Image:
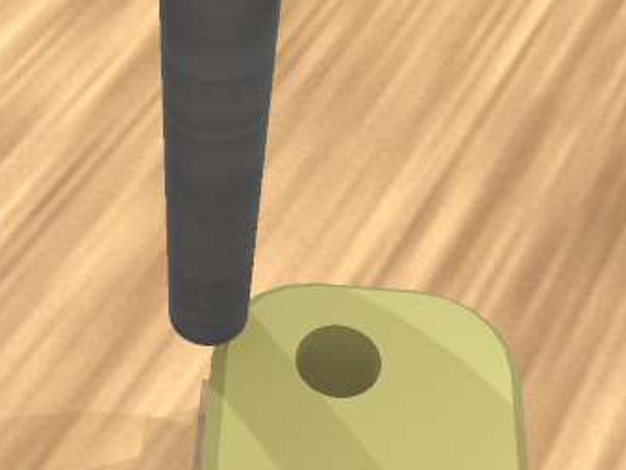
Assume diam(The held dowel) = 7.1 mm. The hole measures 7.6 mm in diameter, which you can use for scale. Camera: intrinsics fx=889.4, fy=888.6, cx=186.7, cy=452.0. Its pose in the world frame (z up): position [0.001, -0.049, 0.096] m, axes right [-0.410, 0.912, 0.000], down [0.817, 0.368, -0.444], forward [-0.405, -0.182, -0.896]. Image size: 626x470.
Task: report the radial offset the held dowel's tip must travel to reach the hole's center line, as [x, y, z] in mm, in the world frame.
[-0.4, 12.3, 0.0]
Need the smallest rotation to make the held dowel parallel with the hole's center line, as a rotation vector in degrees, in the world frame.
[0, 0, 0]
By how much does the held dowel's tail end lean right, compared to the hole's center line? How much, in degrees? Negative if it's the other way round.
0
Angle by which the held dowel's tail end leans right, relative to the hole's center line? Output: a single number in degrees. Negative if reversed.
0
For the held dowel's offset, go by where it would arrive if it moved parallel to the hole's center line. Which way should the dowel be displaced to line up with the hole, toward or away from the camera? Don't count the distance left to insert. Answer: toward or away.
toward
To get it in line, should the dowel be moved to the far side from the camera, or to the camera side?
To the camera side, 3 mm.
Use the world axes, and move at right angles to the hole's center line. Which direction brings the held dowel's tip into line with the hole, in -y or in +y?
+y
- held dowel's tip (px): (208, 312)
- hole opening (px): (338, 360)
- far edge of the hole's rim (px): (342, 325)
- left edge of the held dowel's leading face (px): (169, 307)
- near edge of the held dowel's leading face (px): (202, 345)
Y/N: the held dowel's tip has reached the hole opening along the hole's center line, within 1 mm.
yes
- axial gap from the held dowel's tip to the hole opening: 1 mm
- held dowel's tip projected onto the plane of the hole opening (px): (208, 316)
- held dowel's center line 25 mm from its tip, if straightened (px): (216, 87)
